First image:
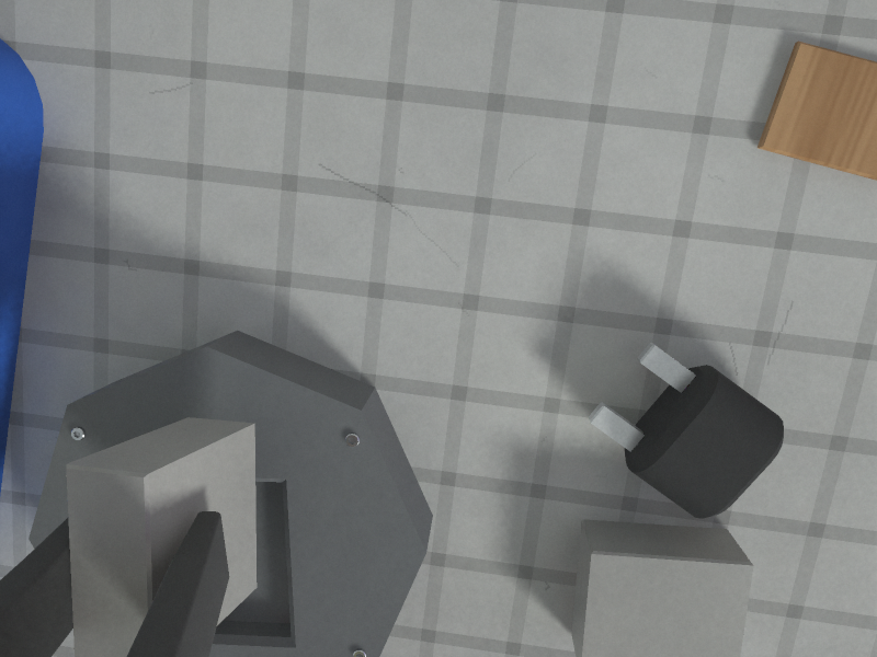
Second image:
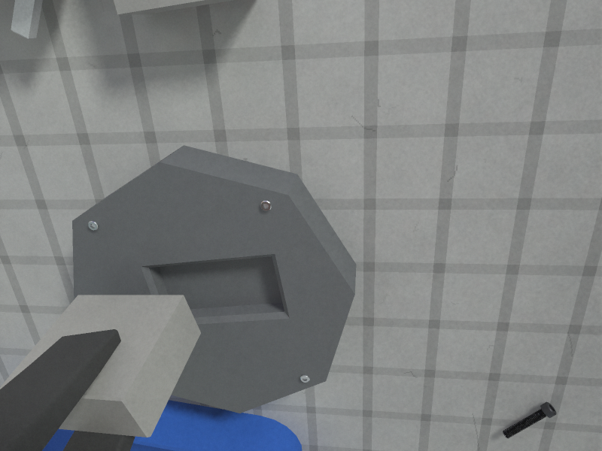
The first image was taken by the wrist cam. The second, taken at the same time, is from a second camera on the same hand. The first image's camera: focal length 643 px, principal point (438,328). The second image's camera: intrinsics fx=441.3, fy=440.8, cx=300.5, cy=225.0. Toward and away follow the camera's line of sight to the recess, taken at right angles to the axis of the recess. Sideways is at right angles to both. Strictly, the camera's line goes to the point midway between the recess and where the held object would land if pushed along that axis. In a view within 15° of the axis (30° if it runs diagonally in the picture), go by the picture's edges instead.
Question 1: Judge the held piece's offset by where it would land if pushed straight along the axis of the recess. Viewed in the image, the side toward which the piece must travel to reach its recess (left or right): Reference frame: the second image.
Right
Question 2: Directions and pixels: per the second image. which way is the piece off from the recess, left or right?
left
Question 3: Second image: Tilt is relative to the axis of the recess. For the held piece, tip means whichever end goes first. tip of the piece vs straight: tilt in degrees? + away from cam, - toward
-10.6°
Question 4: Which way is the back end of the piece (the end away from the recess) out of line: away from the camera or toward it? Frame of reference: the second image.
Away from the camera
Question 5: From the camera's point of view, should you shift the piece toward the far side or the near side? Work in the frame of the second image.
The near side
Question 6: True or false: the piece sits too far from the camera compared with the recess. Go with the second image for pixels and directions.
True
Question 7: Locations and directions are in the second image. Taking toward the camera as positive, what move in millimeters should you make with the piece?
17.0 mm
